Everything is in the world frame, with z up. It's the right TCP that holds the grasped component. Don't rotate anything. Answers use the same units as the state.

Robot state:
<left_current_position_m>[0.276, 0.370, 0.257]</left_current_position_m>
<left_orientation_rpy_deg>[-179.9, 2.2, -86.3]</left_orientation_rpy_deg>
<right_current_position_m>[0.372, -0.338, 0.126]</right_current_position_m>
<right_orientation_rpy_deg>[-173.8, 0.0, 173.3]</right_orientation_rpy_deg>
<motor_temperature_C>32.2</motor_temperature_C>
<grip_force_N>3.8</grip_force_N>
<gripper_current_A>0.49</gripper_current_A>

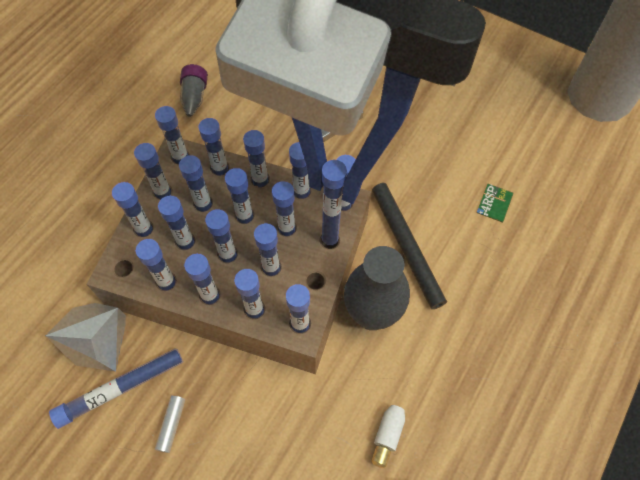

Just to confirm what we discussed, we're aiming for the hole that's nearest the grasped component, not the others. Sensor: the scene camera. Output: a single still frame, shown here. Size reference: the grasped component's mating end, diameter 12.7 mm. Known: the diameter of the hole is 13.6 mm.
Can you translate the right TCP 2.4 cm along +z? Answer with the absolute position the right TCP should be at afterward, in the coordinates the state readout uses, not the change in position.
[0.372, -0.338, 0.150]
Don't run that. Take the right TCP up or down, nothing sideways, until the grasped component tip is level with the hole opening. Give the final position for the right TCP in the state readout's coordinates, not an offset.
[0.372, -0.338, 0.122]
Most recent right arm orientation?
[-173.8, 0.0, 173.3]
